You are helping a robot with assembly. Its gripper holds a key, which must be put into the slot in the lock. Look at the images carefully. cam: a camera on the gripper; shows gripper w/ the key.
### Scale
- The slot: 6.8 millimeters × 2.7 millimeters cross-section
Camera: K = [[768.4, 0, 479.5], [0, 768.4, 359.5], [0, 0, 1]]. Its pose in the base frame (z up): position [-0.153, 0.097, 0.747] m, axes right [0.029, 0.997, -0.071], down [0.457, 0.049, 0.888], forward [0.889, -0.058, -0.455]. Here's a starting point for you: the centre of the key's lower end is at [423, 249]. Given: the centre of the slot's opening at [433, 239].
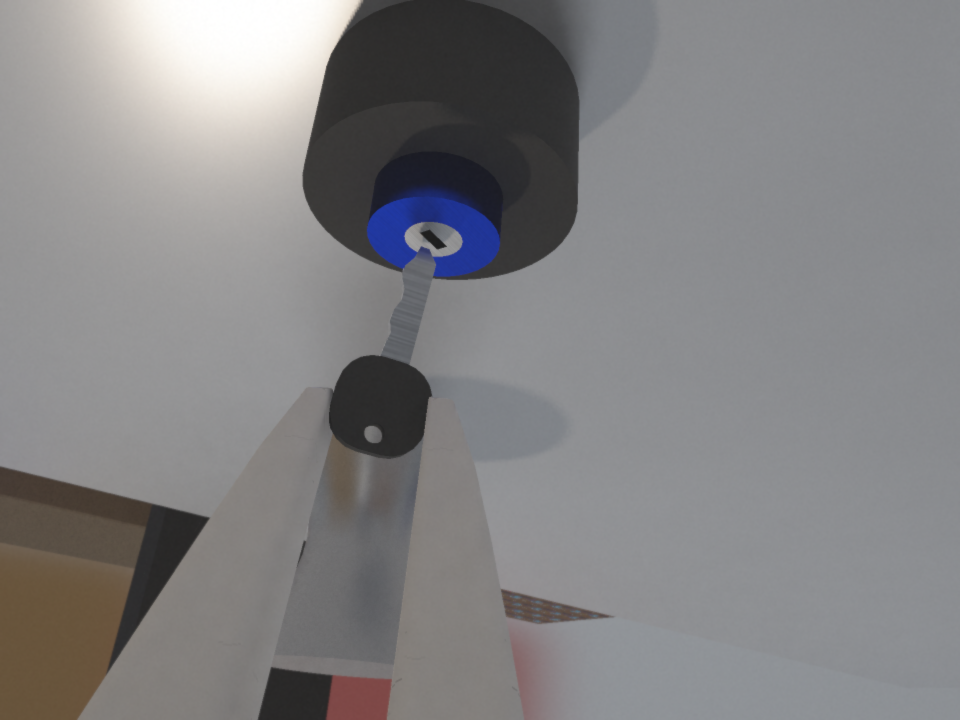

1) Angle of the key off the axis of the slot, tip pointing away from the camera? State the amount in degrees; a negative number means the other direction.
-8

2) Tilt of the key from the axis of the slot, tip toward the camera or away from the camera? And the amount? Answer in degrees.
Toward, 8 deg

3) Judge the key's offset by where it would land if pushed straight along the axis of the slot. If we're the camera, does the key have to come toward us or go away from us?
toward us

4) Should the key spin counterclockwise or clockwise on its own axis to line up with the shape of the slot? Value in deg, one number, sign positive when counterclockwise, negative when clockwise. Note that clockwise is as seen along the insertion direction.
-41

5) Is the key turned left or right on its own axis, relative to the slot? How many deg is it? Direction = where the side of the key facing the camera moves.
Left, 41 deg

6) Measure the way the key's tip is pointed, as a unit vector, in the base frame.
[-0.12, 0.15, -0.98]

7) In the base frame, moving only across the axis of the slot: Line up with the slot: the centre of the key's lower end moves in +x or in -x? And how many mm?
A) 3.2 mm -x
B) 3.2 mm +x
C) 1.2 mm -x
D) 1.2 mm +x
C

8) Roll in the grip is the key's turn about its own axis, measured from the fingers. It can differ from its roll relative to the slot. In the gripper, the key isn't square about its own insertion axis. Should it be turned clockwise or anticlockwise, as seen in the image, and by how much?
anticlockwise, 14°

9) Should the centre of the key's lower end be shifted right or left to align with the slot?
Right

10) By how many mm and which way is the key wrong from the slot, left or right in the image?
1.8 mm left

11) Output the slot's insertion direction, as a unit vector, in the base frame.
[0.00, 0.00, -1.00]

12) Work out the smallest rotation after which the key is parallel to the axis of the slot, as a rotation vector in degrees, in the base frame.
[-9, -7, 0]

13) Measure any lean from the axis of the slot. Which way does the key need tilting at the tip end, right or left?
Left

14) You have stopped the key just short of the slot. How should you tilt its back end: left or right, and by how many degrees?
Right, 7°
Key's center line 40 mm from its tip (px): [375, 426]
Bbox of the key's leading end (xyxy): [418, 246, 429, 253]
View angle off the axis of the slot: 54 deg
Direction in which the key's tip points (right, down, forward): [0.22, -0.92, 0.33]
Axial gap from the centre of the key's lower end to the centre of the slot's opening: 1.9 mm
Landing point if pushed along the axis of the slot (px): [424, 242]
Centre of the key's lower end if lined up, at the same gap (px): [432, 246]
